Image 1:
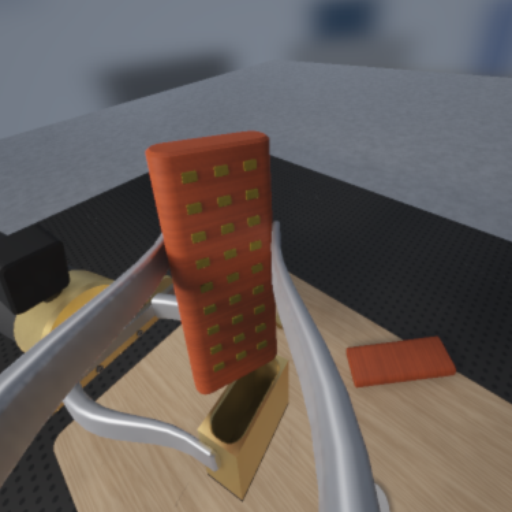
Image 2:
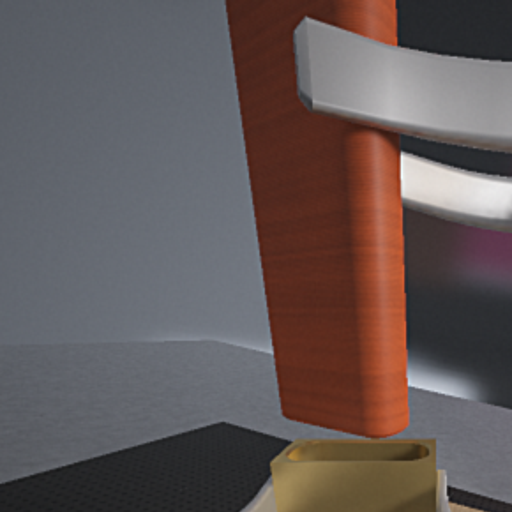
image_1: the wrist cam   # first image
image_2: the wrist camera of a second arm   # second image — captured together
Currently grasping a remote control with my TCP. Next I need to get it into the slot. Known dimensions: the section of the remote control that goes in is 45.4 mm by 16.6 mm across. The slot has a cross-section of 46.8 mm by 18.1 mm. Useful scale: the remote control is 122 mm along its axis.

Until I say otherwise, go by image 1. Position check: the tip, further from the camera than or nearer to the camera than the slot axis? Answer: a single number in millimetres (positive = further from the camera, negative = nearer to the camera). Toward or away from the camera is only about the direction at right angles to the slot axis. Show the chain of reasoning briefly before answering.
Image 1: tip at (237, 364), slot at (247, 391)
Image 2: tip at (342, 422), slot at (360, 449)
Let g be the gap along the axis, d the offset away from image 1's camera, and s the offset to the right in image 1
s ≈ -3.8 mm
In image 1 it looks 12.7 mm out along the axis: 0.52 g + 0.85 d + 0.02 s = 12.7
In image 2 it looks 8.9 mm out along the axis: 0.94 g - 0.16 d + 0.3 s = 8.9
Solving: g = 12.0 mm, d = 7.7 mm
Answer: 7.7
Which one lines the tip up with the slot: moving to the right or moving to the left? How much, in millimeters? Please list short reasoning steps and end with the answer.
Tip at (237, 364), slot at (247, 391)
Gap along the axis ≈ 12.1 mm
Pushed straight in, it lands at (239, 379)
Its miss has a component of 7.2 px to the left
Scale that way ≈ 1.89 px/mm
Offset = 7.2 / 1.89 = 3.8 mm
Answer: Right, 3.8 mm
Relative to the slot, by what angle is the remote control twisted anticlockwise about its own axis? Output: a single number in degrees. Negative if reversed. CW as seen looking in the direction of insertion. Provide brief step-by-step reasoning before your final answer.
Across its tip, its midline runs from (198, 385) to (272, 346)
Matched to the slot, that would run from (211, 402) to (258, 334)
So it's rolled about 32° clockwise
Answer: -32
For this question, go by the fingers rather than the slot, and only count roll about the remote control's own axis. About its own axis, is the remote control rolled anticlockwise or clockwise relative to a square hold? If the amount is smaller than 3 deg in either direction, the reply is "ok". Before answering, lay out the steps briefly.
Across its tip, its midline runs from (198, 385) to (272, 346)
Square in the fingers, that would run from (197, 365) to (277, 364)
So it's rolled about 30° anticlockwise
Answer: Anticlockwise
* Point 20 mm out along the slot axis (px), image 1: (245, 366)
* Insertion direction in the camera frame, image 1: [0.01, 0.91, 0.41]
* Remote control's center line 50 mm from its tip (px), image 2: (327, 246)
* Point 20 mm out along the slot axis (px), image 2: (356, 392)
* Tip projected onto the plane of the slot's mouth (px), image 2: (345, 458)
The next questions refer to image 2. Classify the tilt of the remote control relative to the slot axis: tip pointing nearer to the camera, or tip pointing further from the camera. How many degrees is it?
Further, 1 deg
